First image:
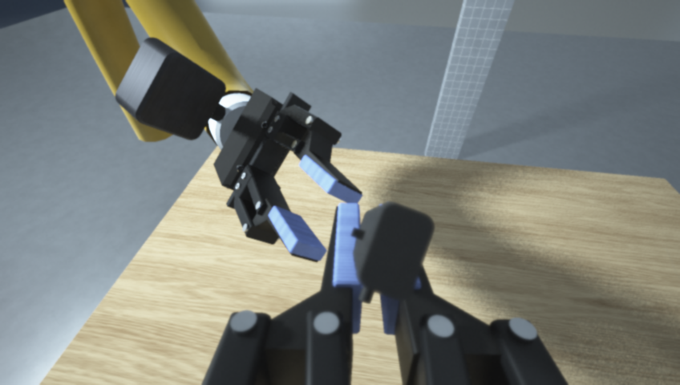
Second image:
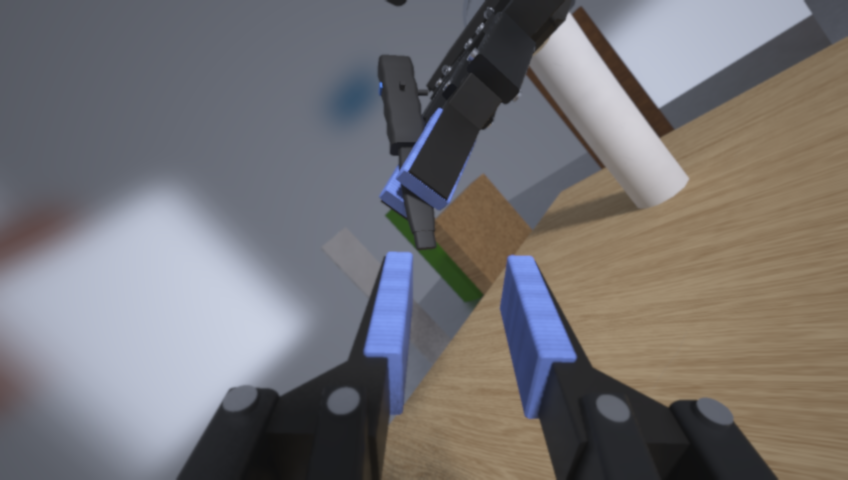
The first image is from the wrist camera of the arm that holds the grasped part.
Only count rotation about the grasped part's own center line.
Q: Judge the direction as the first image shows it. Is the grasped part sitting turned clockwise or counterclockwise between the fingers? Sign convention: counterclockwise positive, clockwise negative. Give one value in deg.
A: -18

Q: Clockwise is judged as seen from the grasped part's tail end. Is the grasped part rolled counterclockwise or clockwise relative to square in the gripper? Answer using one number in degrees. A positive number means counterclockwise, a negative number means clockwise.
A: -18

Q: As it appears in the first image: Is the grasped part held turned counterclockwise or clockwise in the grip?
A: Clockwise

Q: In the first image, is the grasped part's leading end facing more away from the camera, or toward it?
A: Away
